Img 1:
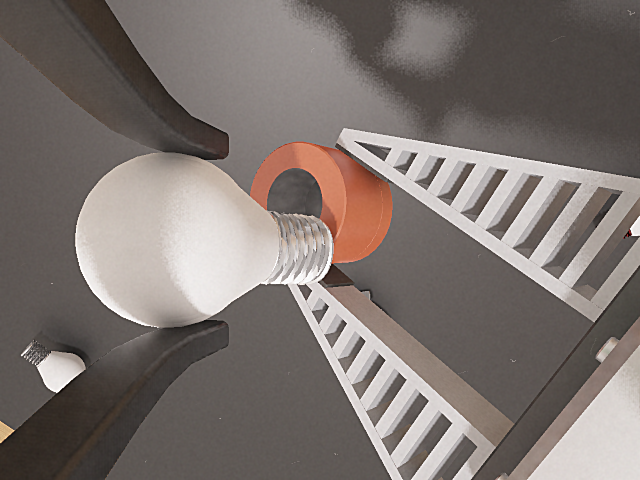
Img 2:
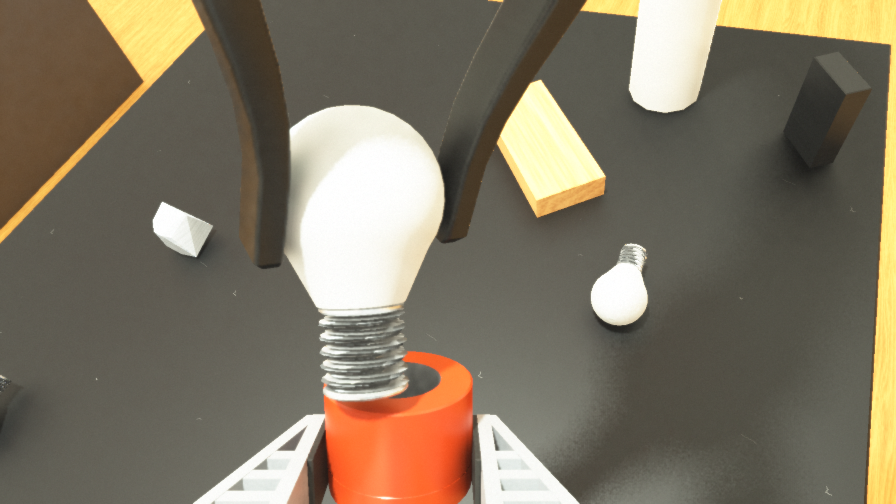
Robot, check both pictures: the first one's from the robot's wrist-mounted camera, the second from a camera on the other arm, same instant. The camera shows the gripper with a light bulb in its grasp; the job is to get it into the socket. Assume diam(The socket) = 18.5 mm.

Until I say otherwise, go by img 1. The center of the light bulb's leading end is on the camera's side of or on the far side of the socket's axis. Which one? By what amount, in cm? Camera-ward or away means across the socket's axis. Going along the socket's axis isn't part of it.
0.9 cm to the camera's side
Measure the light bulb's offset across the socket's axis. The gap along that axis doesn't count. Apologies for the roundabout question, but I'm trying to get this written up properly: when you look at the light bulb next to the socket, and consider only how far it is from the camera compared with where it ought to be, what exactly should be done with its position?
Move it farther from the camera
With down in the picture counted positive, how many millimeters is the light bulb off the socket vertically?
12 mm
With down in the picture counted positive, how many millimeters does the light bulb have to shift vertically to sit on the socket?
-12 mm
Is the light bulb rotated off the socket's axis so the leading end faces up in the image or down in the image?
down
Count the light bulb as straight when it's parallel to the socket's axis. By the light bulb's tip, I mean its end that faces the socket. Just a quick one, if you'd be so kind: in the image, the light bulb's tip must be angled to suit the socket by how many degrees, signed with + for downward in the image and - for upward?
-4°
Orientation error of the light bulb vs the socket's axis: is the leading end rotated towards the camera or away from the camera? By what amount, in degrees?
11° towards
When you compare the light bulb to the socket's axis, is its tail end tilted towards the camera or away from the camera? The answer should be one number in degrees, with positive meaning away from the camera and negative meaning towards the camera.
11
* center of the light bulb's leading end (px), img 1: (311, 250)
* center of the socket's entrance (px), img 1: (293, 203)
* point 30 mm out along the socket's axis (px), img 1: (206, 195)
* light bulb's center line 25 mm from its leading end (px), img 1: (224, 244)
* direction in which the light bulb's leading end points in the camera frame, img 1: [0.73, 0.07, 0.68]
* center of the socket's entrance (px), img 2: (398, 378)
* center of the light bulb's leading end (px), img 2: (366, 390)
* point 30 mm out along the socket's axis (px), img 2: (395, 244)
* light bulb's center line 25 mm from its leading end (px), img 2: (359, 261)
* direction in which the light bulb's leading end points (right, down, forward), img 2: [0.05, 1.00, 0.03]
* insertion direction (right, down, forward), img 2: [0.00, 0.97, 0.22]
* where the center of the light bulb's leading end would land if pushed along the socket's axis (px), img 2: (366, 409)
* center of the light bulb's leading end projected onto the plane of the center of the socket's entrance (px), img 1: (321, 250)
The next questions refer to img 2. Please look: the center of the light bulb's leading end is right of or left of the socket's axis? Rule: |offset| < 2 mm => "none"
left
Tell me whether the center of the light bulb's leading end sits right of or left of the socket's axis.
left
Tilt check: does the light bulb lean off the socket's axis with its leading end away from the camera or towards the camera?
towards
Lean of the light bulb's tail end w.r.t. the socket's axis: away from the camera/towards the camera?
away
